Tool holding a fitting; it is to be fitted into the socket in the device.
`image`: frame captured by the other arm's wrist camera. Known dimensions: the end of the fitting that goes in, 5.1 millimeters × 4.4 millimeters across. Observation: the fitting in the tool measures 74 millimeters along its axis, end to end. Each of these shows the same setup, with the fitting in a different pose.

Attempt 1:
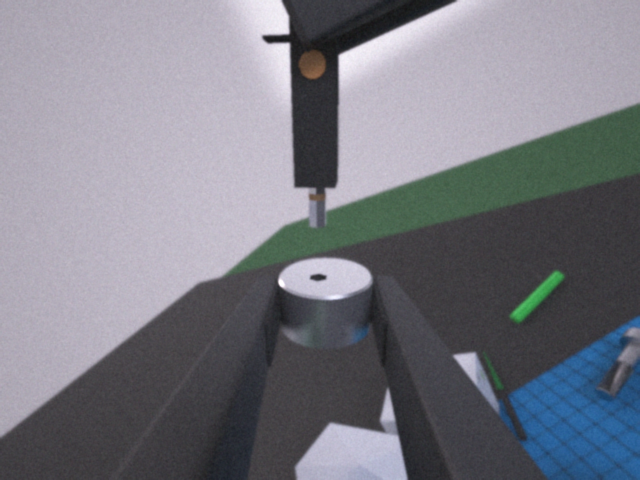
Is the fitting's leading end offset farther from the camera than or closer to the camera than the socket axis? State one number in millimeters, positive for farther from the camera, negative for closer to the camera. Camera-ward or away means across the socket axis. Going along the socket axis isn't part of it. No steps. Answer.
0
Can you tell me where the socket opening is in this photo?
(318, 277)
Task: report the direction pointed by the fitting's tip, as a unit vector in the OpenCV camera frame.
[0.01, 0.95, 0.32]

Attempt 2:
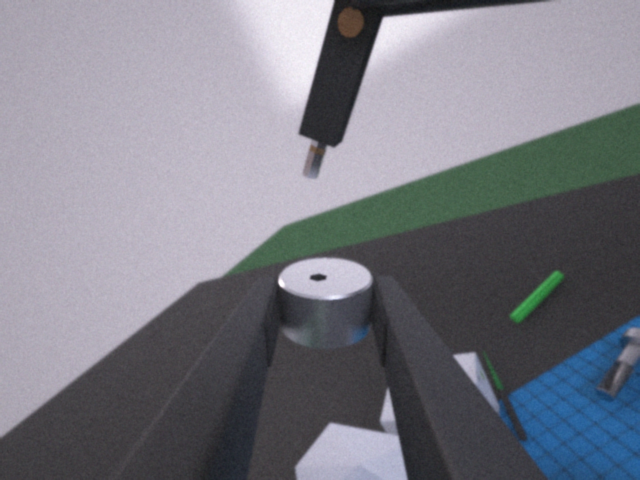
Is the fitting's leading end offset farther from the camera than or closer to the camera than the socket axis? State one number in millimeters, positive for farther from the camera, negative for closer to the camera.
+11
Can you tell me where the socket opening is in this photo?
(318, 277)
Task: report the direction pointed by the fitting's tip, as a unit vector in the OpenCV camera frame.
[-0.29, 0.84, 0.46]

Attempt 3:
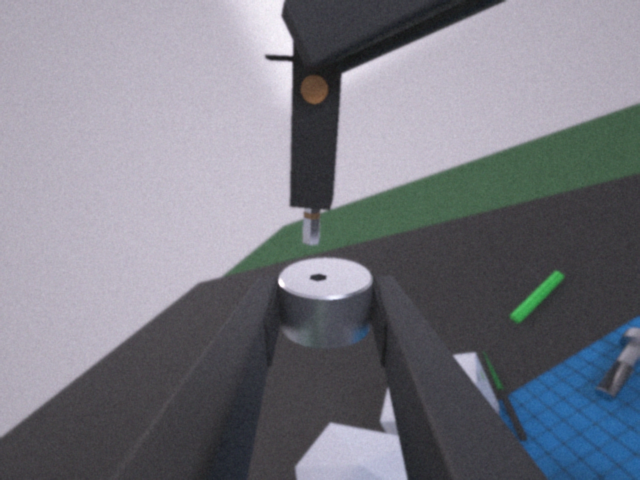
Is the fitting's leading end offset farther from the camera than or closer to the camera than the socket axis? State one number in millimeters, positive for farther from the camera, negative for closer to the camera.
0
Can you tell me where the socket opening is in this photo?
(318, 277)
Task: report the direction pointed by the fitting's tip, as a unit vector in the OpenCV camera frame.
[-0.05, 0.92, 0.38]

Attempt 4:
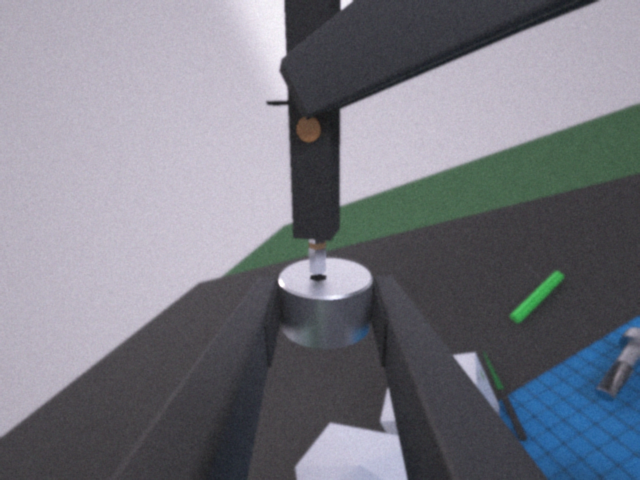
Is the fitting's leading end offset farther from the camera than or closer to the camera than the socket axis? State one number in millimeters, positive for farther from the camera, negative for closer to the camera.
0
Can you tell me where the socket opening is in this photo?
(318, 277)
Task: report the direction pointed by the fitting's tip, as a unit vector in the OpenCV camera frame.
[0.01, 0.95, 0.31]

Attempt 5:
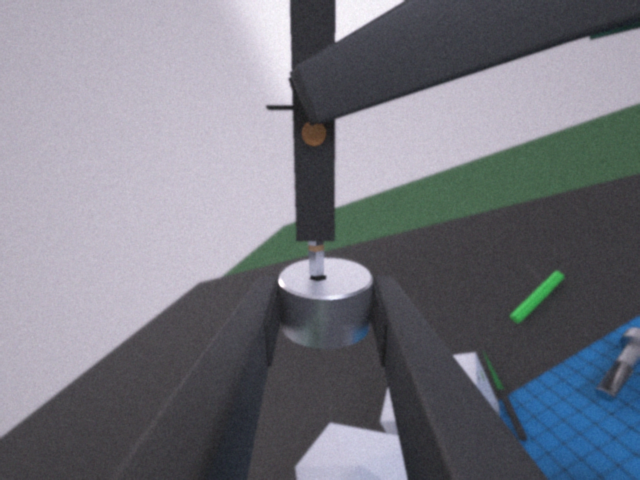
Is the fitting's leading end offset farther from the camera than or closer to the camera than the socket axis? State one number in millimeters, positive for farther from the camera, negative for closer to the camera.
+1
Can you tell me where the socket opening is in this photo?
(318, 277)
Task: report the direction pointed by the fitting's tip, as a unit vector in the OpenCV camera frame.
[0.01, 0.96, 0.28]

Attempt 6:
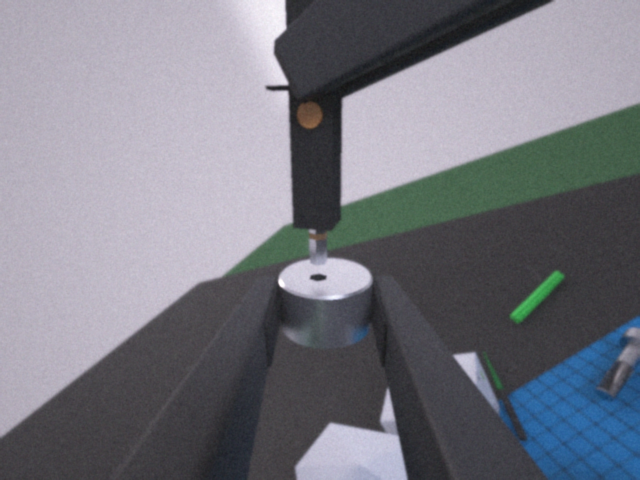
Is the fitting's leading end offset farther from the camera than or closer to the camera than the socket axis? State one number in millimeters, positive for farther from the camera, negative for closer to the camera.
-1
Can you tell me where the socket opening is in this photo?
(318, 277)
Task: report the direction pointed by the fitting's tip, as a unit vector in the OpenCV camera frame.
[0.01, 0.95, 0.32]

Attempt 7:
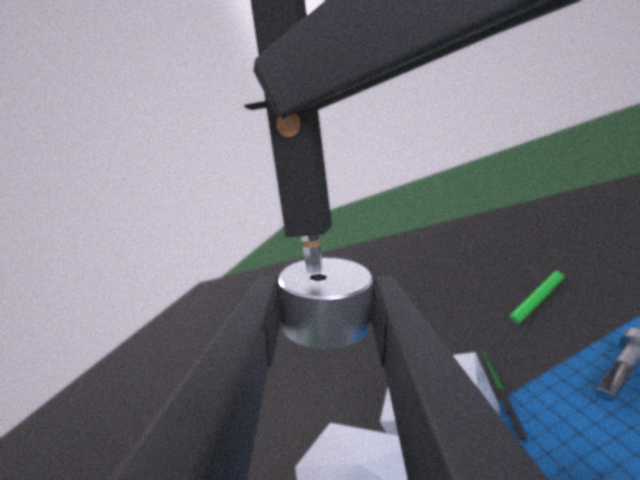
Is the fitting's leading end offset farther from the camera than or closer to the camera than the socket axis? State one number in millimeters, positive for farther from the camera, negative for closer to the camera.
-3
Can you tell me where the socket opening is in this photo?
(318, 277)
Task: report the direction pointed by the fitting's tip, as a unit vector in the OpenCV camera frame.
[0.12, 0.97, 0.21]

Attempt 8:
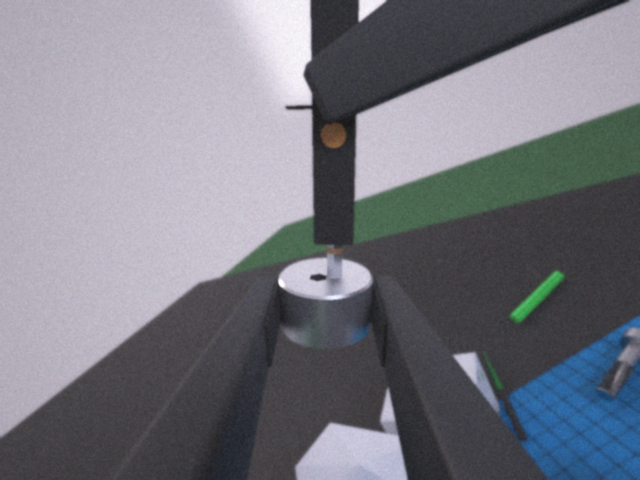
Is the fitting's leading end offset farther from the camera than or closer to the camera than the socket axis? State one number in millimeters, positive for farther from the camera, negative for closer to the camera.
0
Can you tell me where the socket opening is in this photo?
(318, 277)
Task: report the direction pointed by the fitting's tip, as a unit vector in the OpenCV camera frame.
[0.01, 0.95, 0.32]
